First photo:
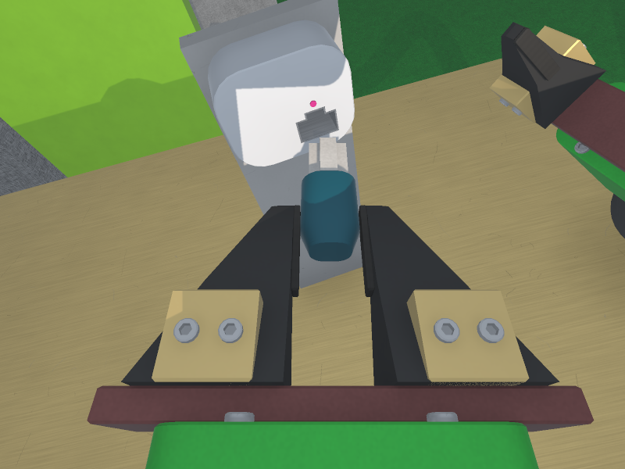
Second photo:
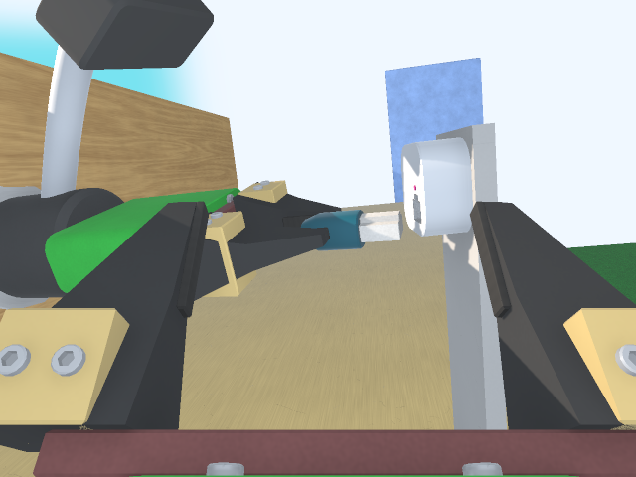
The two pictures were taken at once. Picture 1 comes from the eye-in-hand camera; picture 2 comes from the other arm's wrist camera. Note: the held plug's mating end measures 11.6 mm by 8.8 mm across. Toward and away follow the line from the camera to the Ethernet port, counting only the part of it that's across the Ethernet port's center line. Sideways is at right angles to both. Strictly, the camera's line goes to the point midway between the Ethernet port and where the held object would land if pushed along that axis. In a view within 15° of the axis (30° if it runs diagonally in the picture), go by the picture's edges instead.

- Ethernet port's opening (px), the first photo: (317, 126)
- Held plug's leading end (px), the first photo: (327, 150)
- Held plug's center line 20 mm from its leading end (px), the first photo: (328, 198)
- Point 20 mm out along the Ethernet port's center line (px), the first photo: (337, 167)
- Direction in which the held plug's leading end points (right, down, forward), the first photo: [0.00, -0.83, 0.55]
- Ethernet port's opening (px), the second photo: (417, 210)
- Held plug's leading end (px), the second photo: (401, 226)
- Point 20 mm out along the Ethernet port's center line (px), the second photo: (363, 216)
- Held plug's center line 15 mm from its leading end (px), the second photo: (362, 228)
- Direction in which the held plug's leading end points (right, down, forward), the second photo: [0.95, -0.06, -0.31]
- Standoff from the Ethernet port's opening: 6.4 mm
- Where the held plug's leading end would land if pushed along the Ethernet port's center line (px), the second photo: (418, 224)
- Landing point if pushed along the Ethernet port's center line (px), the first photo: (321, 138)

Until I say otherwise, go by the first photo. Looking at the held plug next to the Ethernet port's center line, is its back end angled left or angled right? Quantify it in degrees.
16° left

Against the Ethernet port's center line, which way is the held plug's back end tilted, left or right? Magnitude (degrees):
16° left

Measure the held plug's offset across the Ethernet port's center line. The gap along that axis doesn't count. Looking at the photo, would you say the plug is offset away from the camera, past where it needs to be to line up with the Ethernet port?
Yes

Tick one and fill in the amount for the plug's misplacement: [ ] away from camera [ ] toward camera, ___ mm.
Away from camera, 5.1 mm

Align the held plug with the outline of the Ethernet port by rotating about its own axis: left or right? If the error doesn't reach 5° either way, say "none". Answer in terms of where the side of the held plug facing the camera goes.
Left

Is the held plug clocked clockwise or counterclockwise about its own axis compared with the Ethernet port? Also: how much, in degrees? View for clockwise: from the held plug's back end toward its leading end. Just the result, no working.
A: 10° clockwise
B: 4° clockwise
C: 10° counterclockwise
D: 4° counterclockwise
A
